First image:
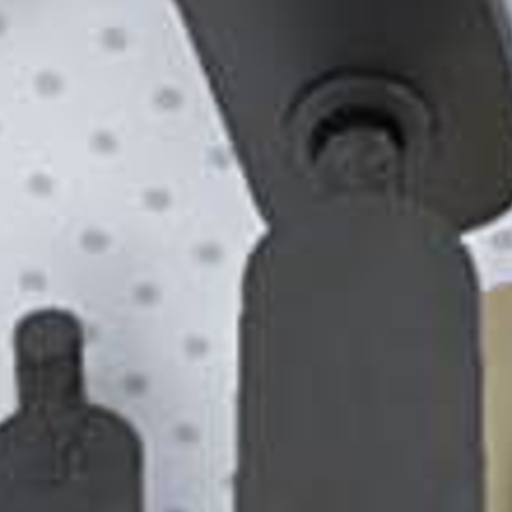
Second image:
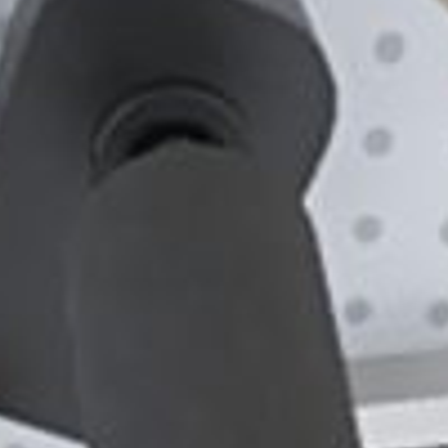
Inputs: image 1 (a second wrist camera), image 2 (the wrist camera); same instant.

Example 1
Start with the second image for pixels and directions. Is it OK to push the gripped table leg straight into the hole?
Yes. It's lined up and straight, so slide it straight in.
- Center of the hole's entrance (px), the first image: (360, 148)
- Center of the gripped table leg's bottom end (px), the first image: (360, 162)
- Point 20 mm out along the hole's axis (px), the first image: (360, 252)
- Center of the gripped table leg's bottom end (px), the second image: (177, 183)
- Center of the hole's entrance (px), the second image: (175, 173)
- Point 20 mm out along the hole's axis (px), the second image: (188, 245)
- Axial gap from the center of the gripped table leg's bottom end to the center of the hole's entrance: 3.1 mm
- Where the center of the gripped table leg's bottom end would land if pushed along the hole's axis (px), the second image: (175, 173)
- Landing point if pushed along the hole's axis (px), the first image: (360, 148)
